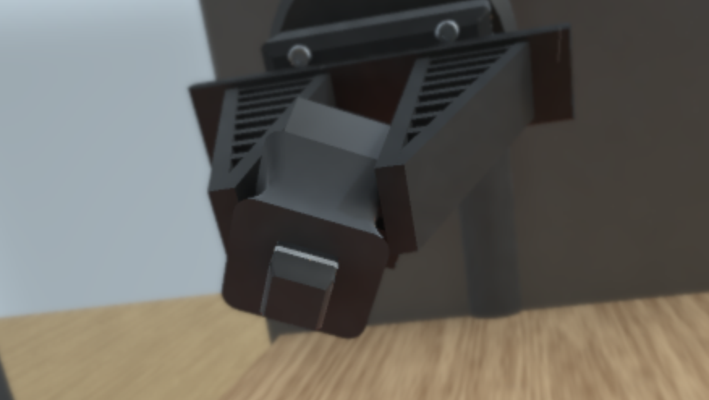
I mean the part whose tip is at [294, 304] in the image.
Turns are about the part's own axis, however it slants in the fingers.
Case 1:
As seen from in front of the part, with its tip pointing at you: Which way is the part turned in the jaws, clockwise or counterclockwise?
clockwise

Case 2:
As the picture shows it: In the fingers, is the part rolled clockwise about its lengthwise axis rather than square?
yes

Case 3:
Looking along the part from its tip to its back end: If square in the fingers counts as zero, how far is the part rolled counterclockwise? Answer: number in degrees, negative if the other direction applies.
-26
